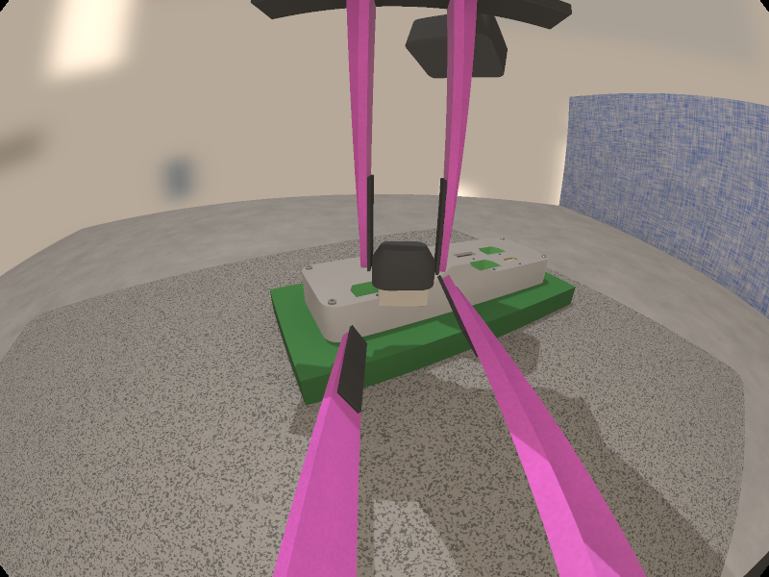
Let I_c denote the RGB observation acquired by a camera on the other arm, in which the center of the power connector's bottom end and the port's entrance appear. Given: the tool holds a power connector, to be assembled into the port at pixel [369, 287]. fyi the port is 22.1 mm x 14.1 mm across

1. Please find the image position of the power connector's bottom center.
[401, 299]
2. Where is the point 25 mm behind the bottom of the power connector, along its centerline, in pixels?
[404, 248]
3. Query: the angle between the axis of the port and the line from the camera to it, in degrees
63°
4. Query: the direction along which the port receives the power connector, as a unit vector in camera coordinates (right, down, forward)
[-0.02, 0.89, 0.45]
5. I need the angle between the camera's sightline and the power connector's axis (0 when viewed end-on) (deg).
61°
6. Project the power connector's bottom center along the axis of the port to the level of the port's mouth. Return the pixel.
[400, 312]
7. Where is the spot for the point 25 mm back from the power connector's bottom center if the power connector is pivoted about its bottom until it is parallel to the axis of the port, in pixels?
[404, 248]
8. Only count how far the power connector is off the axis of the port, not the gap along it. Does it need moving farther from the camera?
Yes.
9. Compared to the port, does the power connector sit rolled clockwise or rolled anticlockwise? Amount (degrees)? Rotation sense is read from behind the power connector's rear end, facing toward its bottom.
clockwise, 24°
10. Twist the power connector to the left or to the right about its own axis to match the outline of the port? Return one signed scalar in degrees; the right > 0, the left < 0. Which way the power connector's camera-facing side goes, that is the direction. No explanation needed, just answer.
24
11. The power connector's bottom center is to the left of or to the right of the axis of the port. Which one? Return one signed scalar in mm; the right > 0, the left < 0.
16.0
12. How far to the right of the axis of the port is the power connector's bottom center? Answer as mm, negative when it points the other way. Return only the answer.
16.0
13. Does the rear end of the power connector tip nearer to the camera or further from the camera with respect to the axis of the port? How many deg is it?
0°
